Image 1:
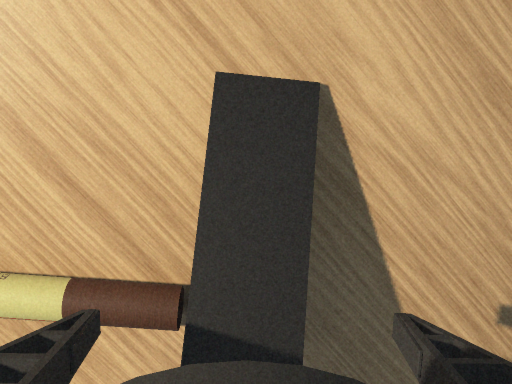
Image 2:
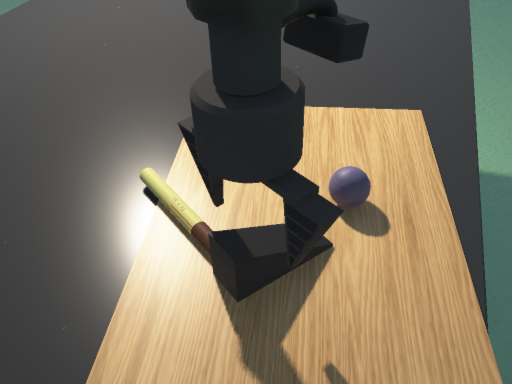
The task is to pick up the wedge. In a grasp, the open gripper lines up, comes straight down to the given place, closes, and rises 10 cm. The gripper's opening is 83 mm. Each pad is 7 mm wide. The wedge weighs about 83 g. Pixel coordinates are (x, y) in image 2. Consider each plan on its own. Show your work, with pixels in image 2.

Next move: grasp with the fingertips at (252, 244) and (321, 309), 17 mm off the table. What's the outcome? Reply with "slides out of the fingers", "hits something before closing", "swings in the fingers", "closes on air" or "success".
Way in: a finger hits the wedge at (245, 229).
Answer: hits something before closing

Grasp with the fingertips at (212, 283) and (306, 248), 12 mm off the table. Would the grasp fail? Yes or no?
Way in: a finger hits the wedge at (308, 248).
Answer: Yes

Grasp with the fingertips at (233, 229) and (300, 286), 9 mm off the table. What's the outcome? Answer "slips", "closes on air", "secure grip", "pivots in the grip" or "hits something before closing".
Way in: clear.
The fingers overlap it by 23 mm from their tips.
Width at the pads: 35 mm
Once gripped, the pads press on it about 5° from head-on.
Weight: about 83 g
Center of mass: (260, 254), 6 mm horizontally from the middle of where it's gripped
The pads can hold that.
Answer: secure grip

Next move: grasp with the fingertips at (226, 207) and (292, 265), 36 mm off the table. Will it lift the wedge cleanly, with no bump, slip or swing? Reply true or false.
Way in: clear.
Between the pads: nothing. They close 2 mm short of it.
Answer: false

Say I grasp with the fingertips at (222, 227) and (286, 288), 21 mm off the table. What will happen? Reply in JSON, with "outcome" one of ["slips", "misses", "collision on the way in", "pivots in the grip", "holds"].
Way in: clear.
The fingers overlap it by 18 mm from their tips.
Width at the pads: 35 mm
Once gripped, the pads press on it head-on.
Weight: about 83 g
Center of mass: (260, 254), 8 mm horizontally from the middle of where it's gripped
The pads can hold that.
Answer: {"outcome": "holds"}

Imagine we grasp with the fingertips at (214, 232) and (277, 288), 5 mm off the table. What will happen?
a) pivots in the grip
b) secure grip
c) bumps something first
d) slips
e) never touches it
Way in: a finger hits the marker at (207, 225).
Answer: c

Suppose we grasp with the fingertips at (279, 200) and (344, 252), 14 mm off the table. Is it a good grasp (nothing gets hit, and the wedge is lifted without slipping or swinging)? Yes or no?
Way in: clear.
Between the pads: nothing. They close 5 mm short of it.
Answer: No
